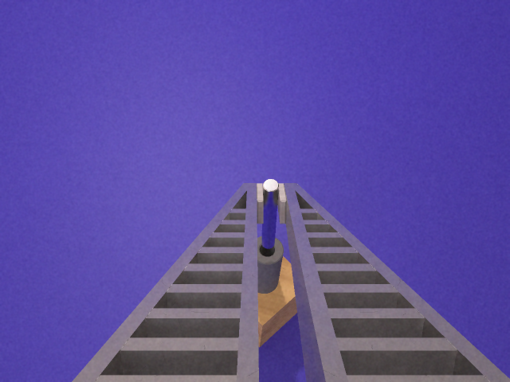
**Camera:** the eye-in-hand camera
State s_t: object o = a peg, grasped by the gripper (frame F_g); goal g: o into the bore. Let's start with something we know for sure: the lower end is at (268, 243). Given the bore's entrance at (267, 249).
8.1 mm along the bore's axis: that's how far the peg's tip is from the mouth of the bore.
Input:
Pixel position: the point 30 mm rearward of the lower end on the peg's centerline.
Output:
(270, 201)

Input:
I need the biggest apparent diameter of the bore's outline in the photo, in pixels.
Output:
16 px

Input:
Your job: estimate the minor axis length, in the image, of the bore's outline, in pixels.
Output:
14 px

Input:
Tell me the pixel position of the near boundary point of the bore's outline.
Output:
(266, 256)

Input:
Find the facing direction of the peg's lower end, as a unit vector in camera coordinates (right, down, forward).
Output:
[0.00, 0.56, 0.83]

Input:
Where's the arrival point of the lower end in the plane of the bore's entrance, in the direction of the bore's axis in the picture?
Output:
(267, 252)

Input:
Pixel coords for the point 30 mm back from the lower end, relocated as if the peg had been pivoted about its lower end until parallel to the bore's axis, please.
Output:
(273, 200)

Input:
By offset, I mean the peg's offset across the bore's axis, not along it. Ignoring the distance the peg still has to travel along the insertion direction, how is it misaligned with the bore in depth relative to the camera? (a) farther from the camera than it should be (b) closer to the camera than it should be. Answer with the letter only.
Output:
b

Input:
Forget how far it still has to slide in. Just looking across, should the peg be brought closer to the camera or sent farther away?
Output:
farther away

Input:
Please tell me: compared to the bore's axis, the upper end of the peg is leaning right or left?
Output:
left
